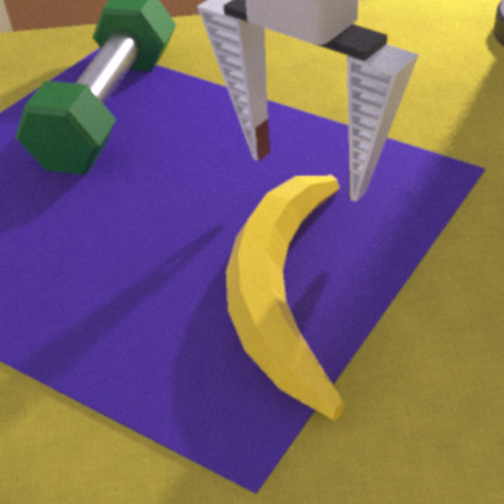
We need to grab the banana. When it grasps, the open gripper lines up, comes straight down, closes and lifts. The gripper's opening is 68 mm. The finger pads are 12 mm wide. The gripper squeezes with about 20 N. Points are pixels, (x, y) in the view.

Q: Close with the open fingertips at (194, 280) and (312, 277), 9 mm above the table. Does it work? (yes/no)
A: yes
